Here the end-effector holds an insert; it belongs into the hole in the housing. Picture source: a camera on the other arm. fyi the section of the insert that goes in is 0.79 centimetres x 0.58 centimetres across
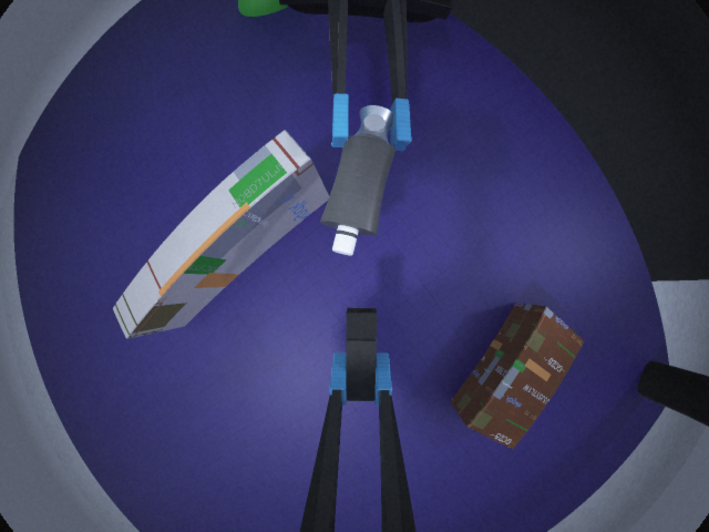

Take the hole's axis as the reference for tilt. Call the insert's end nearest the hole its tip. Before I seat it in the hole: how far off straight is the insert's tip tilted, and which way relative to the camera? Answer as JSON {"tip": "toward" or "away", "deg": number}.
{"tip": "toward", "deg": 10}
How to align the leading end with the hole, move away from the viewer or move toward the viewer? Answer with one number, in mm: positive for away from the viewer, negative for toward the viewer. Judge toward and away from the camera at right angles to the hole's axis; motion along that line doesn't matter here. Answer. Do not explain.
8.6
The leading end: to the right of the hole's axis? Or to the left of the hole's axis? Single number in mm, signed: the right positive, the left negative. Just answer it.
-7.5
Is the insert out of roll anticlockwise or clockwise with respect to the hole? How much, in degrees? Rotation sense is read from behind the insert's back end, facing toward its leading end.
1° anticlockwise
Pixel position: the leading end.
[342, 252]
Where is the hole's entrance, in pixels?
[361, 310]
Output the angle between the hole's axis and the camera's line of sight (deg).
77
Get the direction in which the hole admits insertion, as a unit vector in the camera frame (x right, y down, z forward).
[0.00, 1.00, 0.05]
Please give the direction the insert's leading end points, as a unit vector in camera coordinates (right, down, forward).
[-0.23, 0.97, -0.12]
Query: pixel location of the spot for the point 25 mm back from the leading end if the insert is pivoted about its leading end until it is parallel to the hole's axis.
[342, 185]
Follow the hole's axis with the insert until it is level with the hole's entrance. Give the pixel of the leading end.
[342, 315]
